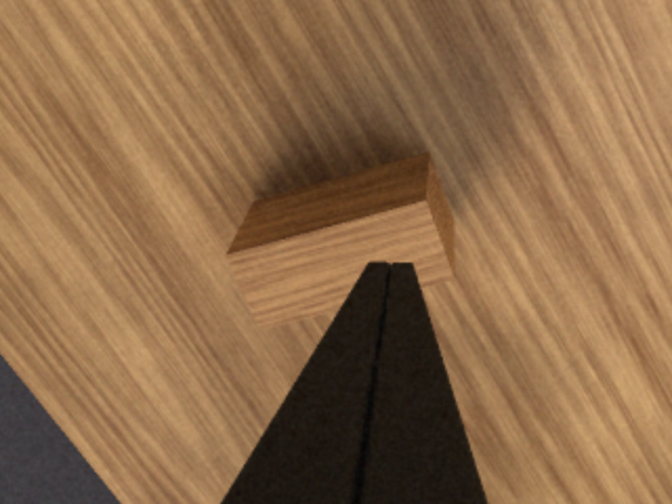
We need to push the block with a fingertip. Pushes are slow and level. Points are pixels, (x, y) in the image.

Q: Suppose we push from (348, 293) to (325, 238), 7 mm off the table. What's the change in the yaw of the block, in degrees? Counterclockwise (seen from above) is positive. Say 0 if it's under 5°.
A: -23
